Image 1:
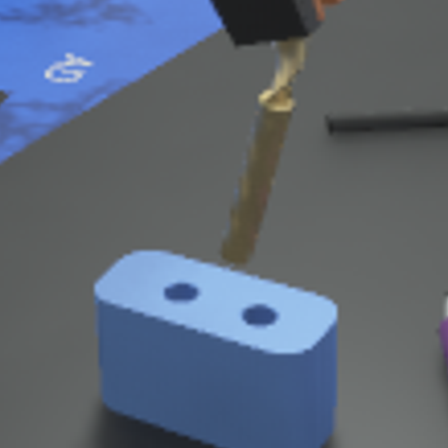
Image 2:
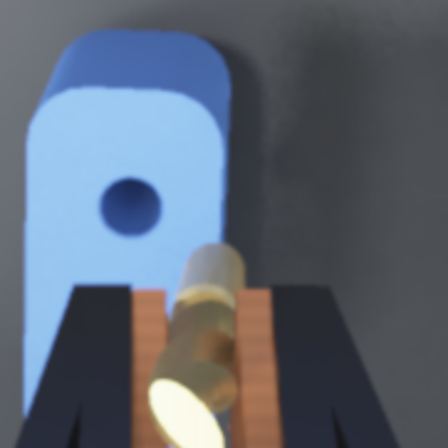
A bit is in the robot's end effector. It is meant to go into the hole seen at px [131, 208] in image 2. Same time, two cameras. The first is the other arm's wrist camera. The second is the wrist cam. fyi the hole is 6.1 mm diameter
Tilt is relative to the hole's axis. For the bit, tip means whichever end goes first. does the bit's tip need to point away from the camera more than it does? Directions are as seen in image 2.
no
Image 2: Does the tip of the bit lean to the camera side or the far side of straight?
It leans to the far side, by 14°.
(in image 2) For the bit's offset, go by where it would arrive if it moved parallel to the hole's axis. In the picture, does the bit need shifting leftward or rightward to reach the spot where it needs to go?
It needs shifting leftward.
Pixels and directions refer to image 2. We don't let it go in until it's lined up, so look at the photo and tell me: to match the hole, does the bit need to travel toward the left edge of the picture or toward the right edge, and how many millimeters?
Toward the left edge, 9 mm
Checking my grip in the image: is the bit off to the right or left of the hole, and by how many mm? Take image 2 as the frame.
Right, 9 mm
